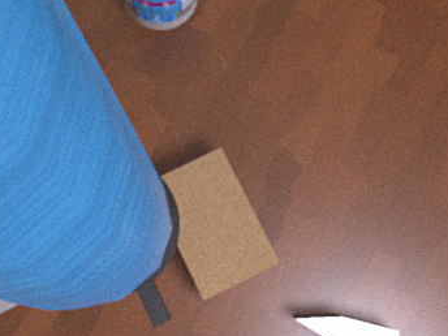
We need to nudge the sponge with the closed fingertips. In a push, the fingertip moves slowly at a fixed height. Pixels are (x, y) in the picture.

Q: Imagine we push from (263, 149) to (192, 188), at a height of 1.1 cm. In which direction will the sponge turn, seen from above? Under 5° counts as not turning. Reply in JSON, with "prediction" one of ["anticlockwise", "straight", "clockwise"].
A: {"prediction": "anticlockwise"}
